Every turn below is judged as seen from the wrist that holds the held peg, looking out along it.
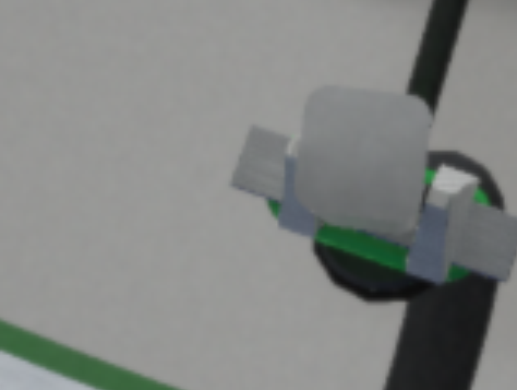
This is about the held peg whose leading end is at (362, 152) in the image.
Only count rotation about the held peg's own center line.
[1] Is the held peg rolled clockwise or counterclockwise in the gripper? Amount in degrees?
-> Clockwise, 12°
